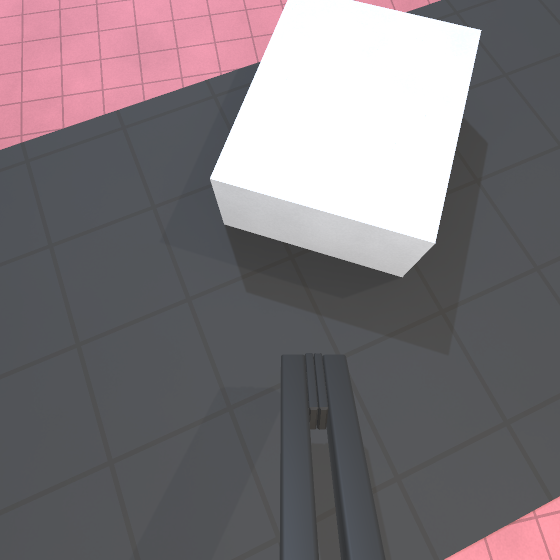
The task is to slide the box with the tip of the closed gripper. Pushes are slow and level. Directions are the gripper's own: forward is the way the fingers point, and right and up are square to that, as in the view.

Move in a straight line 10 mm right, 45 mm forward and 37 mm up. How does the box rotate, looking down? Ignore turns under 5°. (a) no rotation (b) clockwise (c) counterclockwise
a

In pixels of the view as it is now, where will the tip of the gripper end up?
[339, 196]

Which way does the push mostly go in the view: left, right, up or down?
up

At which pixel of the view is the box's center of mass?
[347, 131]

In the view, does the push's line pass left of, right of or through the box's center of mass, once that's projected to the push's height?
Through it
